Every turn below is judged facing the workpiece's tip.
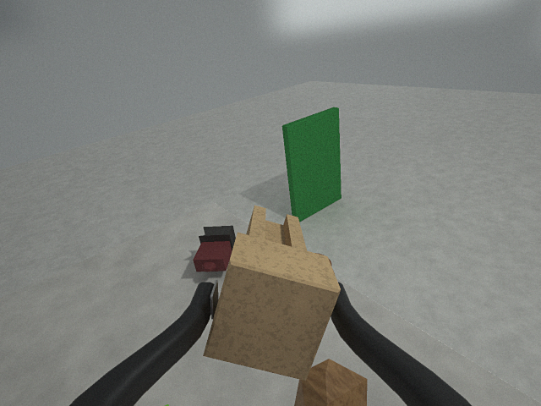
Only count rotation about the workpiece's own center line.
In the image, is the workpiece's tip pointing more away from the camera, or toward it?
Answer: away
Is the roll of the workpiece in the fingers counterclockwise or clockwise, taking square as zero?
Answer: counterclockwise
